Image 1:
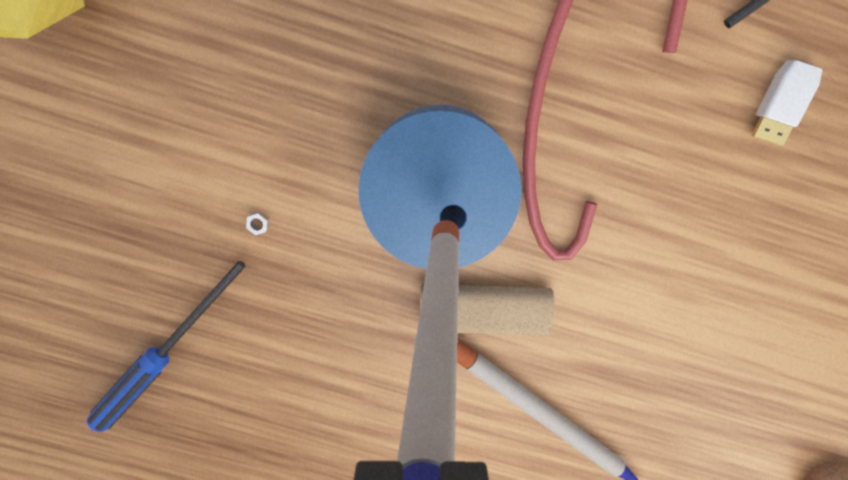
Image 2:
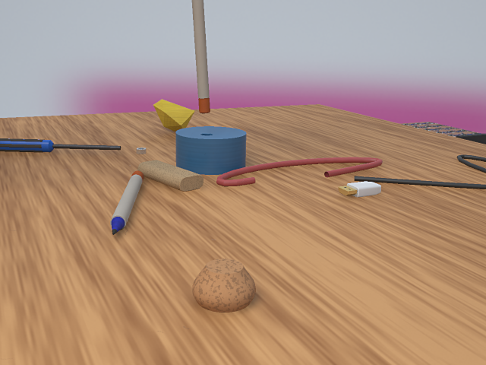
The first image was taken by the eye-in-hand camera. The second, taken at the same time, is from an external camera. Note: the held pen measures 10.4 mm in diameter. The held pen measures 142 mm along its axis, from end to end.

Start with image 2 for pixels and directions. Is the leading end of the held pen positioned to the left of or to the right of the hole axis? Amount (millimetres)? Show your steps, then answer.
Leading end at (204, 112), hole at (206, 134)
Gap along the axis ≈ 20.0 mm
Pushed straight in, it lands at (204, 133)
Its miss has a component of 2.1 px to the left
Scale that way ≈ 1.06 px/mm
Offset = 2.1 / 1.06 = 2.0 mm
Answer: 2.0 mm left

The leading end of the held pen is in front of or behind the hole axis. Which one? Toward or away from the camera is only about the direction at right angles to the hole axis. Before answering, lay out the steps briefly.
Image 2: leading end at (204, 112), hole at (206, 134)
Image 1: leading end at (445, 232), hole at (453, 217)
Let g be the gap along the axis, d the offset away from image 2's camera, and s the offset to the right in image 2
s ≈ -2.0 mm
In image 2 it looks 20.1 mm out along the axis: 0.98 g + 0.18 d = 20.1
In image 1 it looks 5.3 mm out along the axis: 0.28 g - 0.67 d - 0.68 s = 5.3
Solving: g = 20.1 mm, d = 2.5 mm
Answer: behind

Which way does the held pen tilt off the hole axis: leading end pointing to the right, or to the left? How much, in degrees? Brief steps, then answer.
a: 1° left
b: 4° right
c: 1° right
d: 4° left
Leading end at (204, 112)
50 mm back along its center line: (201, 58)
If it were straight, that would be at (205, 58)
The difference has a component of 3.7 px to the left
At about 1.1 px/mm, that's 3.7 / 1.1 = 3.4 mm
Its rear end leans asin(3.4 / 50) = 4° that way, so its leading end points to the right
Answer: b

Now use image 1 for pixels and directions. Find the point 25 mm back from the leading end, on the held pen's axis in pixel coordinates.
(443, 258)

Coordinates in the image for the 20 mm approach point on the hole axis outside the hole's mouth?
(454, 232)

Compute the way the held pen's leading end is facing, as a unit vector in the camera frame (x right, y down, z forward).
[0.07, -0.37, 0.93]

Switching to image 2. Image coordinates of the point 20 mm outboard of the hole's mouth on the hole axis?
(206, 113)

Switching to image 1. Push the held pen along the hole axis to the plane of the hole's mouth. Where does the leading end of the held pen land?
(445, 217)

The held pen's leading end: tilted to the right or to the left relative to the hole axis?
right

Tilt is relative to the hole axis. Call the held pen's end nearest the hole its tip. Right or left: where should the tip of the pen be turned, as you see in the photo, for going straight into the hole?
left
